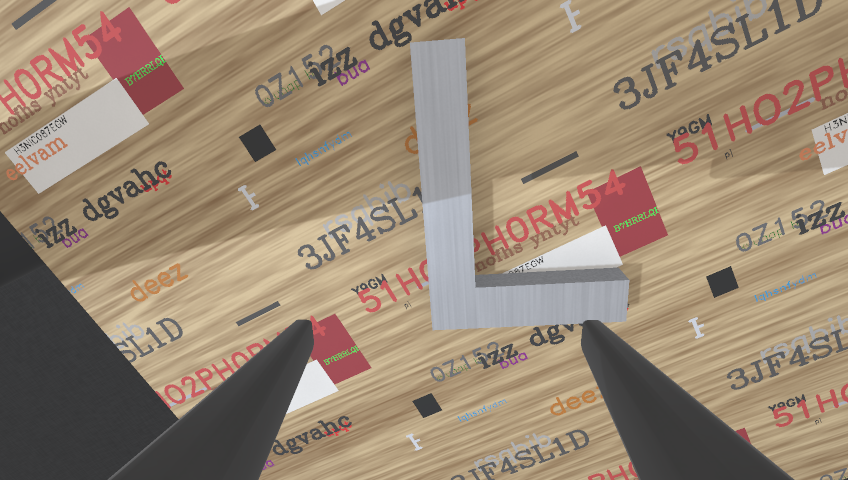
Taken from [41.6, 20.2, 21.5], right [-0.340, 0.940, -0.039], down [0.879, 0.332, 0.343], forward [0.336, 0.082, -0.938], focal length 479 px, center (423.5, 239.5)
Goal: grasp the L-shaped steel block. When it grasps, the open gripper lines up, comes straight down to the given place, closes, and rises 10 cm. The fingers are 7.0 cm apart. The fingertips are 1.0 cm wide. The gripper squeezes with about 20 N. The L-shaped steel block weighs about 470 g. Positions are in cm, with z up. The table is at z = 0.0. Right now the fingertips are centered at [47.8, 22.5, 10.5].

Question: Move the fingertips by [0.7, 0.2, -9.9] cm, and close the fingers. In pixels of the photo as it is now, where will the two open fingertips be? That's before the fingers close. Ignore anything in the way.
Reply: [367, 234] and [520, 233]

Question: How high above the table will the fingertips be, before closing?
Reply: 0.6 cm

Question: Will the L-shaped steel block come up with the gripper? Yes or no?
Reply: Yes
